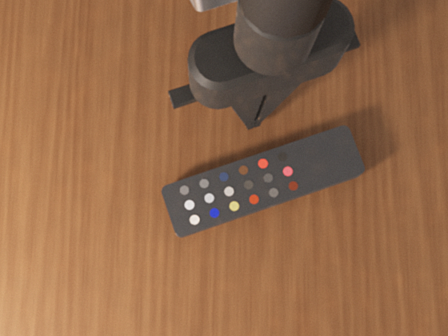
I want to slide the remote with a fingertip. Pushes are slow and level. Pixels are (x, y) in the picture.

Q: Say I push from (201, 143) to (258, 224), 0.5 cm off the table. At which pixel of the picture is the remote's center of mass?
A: (262, 181)

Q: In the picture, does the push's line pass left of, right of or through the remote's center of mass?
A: Left of it

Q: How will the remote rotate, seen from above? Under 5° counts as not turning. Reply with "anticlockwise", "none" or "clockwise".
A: anticlockwise
